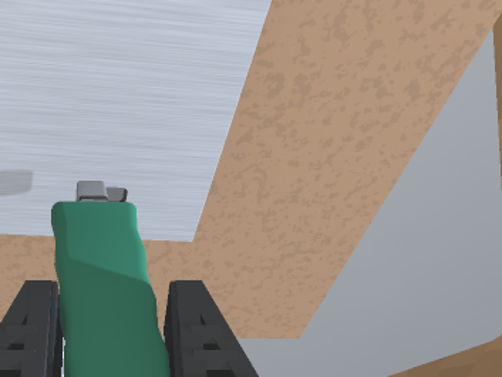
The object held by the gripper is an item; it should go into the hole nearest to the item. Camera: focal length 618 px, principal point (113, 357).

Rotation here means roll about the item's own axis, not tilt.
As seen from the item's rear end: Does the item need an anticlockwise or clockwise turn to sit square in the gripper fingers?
Anticlockwise

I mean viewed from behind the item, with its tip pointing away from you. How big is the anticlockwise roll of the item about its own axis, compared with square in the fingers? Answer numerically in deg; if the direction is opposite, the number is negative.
-6.2

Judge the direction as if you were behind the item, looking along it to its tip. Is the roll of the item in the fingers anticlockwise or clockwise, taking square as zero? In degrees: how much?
6.2 degrees clockwise
